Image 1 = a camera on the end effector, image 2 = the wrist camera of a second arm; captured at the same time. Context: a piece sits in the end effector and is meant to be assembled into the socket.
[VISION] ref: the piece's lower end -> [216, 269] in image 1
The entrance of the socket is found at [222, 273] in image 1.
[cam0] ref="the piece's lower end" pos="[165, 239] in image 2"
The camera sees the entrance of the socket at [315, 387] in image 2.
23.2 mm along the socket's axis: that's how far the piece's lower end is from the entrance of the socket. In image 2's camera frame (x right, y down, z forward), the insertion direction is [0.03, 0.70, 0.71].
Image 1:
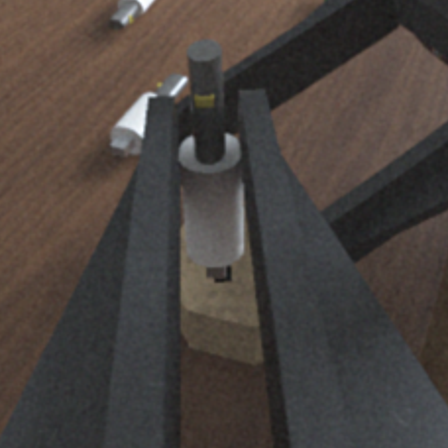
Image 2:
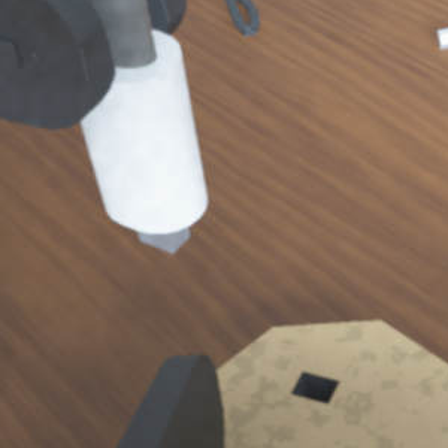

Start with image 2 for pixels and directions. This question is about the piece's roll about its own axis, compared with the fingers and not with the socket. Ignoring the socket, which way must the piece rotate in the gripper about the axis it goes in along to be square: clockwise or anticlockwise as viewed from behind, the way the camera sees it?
anticlockwise
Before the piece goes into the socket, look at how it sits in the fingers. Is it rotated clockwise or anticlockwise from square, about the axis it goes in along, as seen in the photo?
It's rotated clockwise from square.
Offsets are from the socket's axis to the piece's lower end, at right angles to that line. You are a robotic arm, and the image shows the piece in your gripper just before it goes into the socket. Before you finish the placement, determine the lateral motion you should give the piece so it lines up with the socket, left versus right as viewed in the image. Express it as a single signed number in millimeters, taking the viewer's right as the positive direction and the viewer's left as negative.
+15 mm
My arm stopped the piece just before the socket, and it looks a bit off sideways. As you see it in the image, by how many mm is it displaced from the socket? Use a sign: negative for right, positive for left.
+15 mm
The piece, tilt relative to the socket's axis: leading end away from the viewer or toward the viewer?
away
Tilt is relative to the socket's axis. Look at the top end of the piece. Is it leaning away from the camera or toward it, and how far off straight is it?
Toward the camera, 2 degrees
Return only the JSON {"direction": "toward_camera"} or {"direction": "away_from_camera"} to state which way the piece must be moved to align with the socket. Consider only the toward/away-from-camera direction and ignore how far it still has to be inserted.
{"direction": "toward_camera"}
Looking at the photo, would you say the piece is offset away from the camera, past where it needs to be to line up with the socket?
Yes
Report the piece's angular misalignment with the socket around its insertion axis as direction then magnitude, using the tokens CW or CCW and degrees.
CW 6
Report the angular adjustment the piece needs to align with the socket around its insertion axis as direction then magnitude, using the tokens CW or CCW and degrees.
CCW 6
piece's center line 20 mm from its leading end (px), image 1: [212, 192]
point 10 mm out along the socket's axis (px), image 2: [307, 343]
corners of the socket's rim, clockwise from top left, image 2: [302, 371], [340, 380], [328, 404], [289, 394]
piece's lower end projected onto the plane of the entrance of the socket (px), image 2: [200, 349]
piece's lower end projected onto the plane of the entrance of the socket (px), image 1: [220, 337]
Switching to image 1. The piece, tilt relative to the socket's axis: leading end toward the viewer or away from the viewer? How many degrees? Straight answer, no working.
toward, 4°
